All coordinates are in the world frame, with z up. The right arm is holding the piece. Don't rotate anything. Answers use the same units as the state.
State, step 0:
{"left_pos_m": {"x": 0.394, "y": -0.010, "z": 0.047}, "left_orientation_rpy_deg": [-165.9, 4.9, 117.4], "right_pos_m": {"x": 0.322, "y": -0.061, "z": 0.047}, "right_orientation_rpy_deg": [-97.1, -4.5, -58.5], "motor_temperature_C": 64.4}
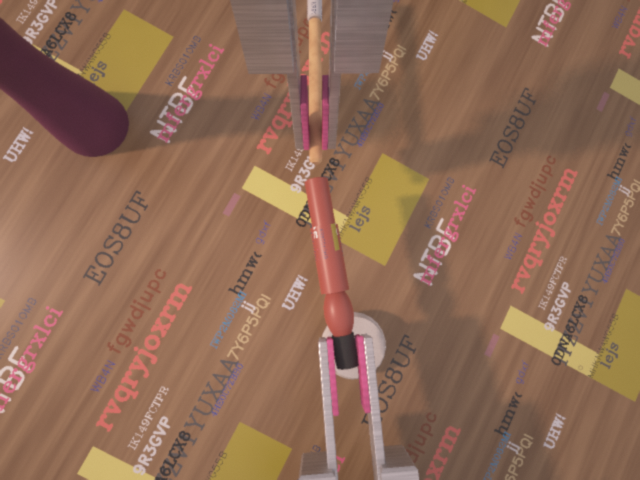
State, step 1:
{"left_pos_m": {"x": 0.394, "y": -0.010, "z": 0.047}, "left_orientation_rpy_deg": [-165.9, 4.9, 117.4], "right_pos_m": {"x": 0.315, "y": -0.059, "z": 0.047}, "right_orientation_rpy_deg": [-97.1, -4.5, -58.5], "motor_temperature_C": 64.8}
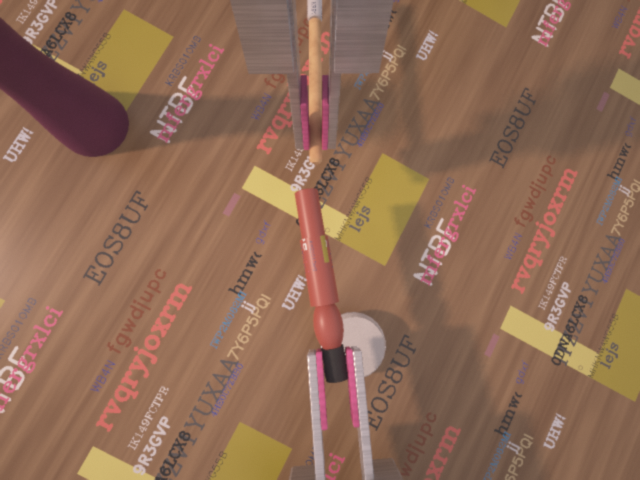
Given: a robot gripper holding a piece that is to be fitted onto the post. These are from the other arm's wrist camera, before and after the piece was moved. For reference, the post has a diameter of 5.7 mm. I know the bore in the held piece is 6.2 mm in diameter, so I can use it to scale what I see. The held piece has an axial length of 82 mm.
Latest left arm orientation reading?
[-165.9, 4.9, 117.4]

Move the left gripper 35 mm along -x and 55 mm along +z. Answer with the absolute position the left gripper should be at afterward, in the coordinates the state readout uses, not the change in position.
{"x": 0.359, "y": -0.010, "z": 0.102}
